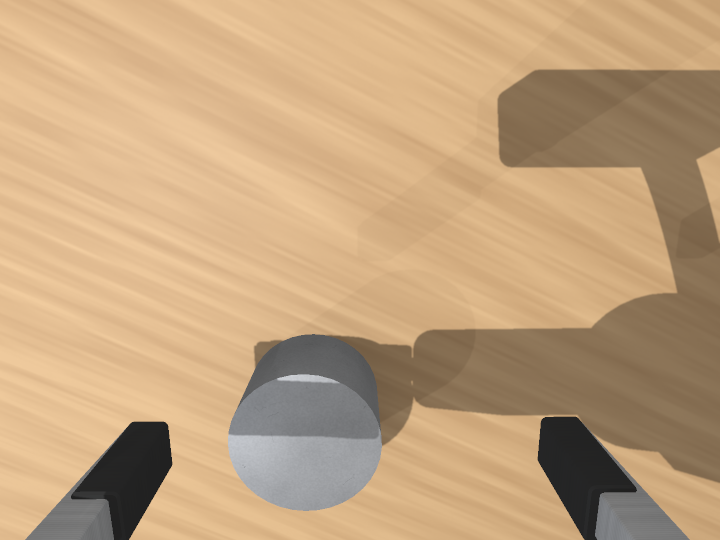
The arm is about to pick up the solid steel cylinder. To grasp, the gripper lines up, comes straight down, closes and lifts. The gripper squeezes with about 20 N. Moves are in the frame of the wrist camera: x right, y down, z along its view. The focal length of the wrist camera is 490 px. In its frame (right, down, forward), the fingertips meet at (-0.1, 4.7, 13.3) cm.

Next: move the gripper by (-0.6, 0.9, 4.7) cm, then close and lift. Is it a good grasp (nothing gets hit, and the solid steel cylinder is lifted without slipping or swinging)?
Yes.

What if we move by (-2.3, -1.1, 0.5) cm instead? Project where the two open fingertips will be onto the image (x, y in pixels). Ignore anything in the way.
(97, 397) and (452, 393)
